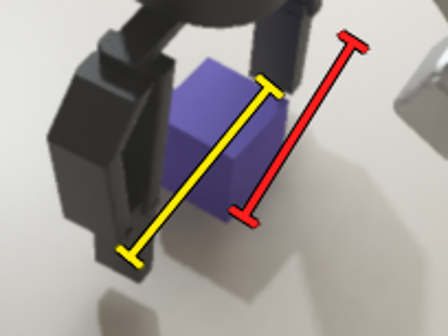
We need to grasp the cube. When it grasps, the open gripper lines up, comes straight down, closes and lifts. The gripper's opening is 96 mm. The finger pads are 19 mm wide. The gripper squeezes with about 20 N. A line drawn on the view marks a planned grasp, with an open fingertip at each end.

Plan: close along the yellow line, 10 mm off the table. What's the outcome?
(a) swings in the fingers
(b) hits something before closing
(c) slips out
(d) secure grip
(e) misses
d
